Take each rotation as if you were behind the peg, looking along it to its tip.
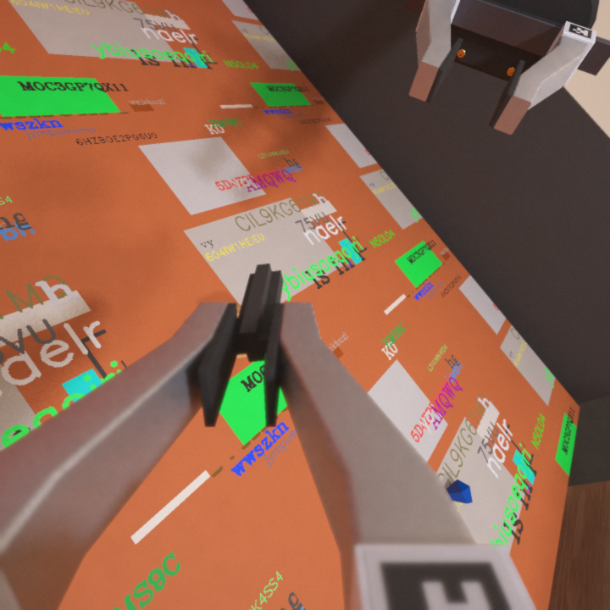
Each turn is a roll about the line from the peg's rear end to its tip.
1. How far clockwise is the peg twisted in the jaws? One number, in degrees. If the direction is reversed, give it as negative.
-9
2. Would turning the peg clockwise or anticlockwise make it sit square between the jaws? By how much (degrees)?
9° clockwise
